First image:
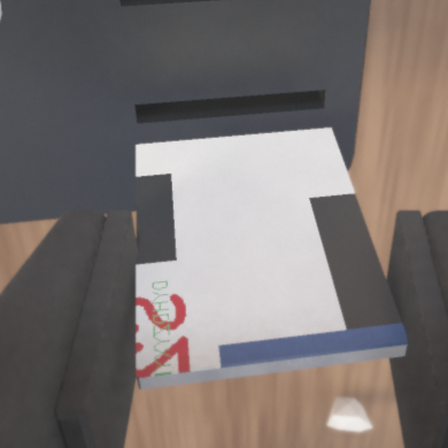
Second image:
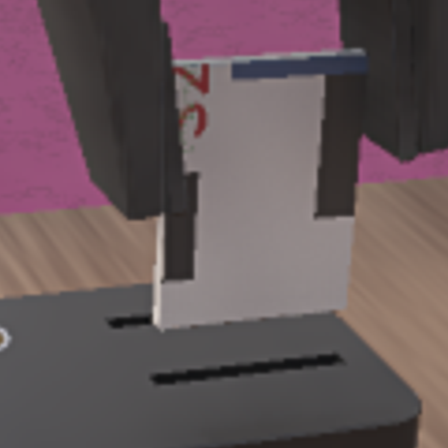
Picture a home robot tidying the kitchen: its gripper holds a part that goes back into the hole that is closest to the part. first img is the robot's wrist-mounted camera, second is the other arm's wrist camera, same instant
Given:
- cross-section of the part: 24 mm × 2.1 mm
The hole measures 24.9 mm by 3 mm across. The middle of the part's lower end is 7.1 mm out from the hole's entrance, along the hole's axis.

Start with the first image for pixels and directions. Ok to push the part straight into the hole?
Yes. It's lined up and straight, so guide it straight in.
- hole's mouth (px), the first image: (231, 106)
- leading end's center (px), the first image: (235, 141)
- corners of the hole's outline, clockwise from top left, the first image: (134, 104), (325, 89), (324, 108), (137, 123)
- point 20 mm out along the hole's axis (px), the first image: (250, 212)
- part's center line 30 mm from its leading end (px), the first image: (272, 347)
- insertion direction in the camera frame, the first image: [-0.14, -0.61, 0.78]
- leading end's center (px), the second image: (250, 316)
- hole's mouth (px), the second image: (248, 369)
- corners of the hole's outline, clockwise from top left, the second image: (147, 375), (337, 353), (347, 363), (156, 385)
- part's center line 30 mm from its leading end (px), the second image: (267, 74)
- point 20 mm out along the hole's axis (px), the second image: (258, 214)
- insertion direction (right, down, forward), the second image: [-0.04, 0.89, 0.46]
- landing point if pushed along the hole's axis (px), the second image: (247, 370)
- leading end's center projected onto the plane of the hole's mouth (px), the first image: (229, 108)
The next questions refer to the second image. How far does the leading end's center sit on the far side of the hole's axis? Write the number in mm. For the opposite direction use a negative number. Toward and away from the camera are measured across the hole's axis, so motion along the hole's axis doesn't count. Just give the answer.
-0.4
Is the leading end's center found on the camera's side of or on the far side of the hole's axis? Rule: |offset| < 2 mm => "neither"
neither
